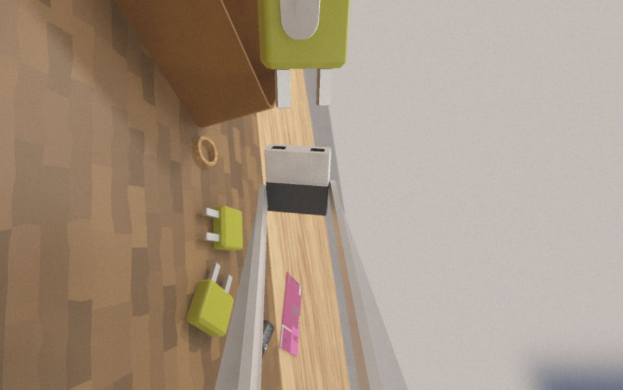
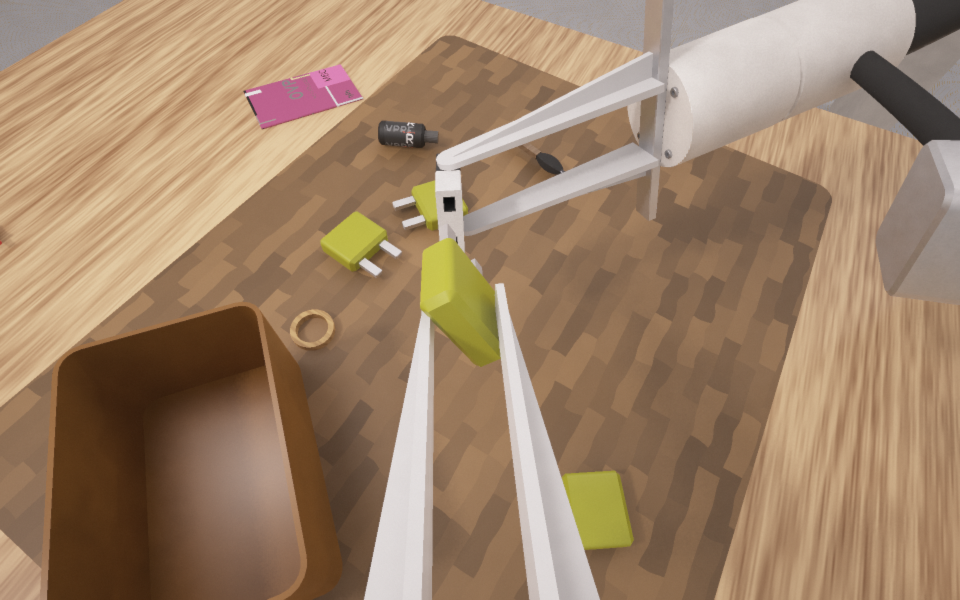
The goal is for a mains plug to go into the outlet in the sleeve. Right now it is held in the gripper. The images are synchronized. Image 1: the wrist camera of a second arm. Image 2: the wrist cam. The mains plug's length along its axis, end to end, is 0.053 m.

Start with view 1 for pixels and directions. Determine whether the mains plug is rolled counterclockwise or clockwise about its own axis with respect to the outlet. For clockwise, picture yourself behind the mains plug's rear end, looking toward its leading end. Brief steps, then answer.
Across its leading end, its midline runs from (276, 108) to (328, 105)
Matched to the outlet, that would run from (276, 105) to (331, 107)
So it's rolled about 30° counterclockwise
Final answer: Counterclockwise
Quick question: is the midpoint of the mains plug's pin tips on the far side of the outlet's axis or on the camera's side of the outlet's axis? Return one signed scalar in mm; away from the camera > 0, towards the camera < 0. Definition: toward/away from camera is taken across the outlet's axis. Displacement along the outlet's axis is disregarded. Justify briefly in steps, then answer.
View 1: leading end at (303, 106), outlet at (298, 148)
View 2: leading end at (461, 247), outlet at (450, 224)
Let g be the gap along the axis, d the offset away from view 1's camera, and s the offset to the right in view 1
s ≈ 2.7 mm
In view 1 it looks 21.2 mm out along the axis: 0.95 g + 0.3 d = 21.2
In view 2 it looks 4.4 mm across the axis (right is positive): -0.98 d - 0.19 s = 4.4
Solving: g = 23.9 mm, d = -5.0 mm
Final answer: -5.0
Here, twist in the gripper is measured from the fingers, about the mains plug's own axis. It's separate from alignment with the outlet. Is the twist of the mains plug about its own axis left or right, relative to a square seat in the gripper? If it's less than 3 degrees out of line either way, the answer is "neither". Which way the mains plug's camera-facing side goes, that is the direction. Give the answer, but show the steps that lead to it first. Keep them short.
Across its leading end, its midline runs from (276, 108) to (328, 105)
Square in the fingers, that would run from (276, 105) to (331, 107)
So it's rolled about 30° right
Final answer: Right
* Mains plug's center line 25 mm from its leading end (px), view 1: (304, 52)
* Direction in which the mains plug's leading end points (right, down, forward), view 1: [-0.02, 0.89, 0.46]
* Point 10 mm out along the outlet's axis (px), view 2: (451, 236)
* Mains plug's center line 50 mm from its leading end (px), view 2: (466, 329)
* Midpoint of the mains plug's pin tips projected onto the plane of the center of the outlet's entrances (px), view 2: (459, 217)
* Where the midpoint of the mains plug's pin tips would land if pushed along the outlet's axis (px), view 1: (303, 151)
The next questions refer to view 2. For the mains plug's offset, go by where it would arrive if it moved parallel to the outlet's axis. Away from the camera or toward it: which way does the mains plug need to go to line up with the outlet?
away
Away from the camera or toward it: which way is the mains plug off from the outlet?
toward
